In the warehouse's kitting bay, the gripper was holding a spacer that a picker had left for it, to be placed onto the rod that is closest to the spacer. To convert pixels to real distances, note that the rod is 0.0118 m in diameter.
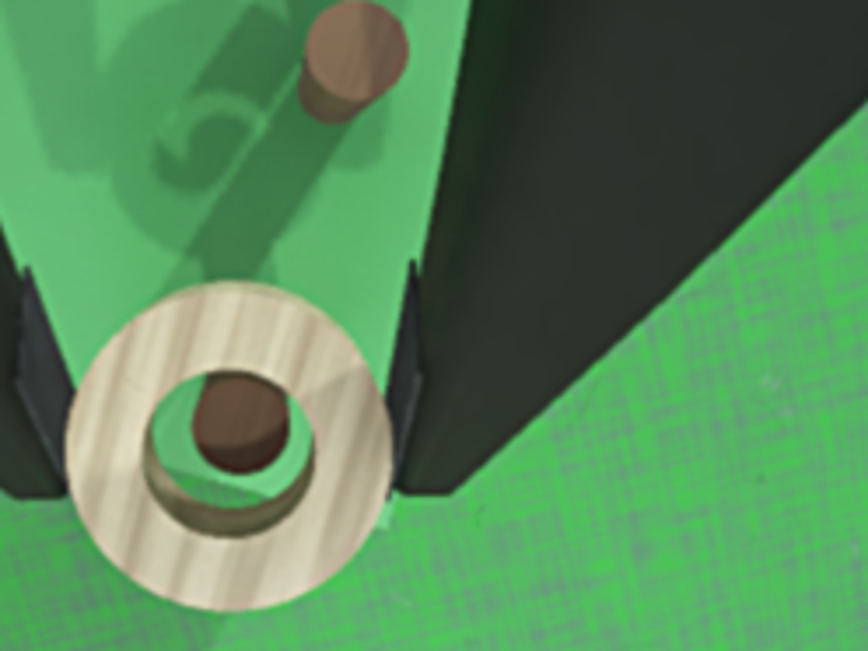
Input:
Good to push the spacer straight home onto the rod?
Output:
Yes. It's lined up and straight, so push it straight on.
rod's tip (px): (240, 427)
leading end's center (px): (232, 430)
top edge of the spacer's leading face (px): (230, 281)
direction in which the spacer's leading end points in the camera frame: [-0.02, -0.28, 0.96]

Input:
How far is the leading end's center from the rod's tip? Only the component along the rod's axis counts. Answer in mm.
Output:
Hard to tell from nearly end-on: probably 0 to 4 mm. A look from the side would help.
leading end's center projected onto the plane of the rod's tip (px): (232, 430)
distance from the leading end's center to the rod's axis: 1.0 mm
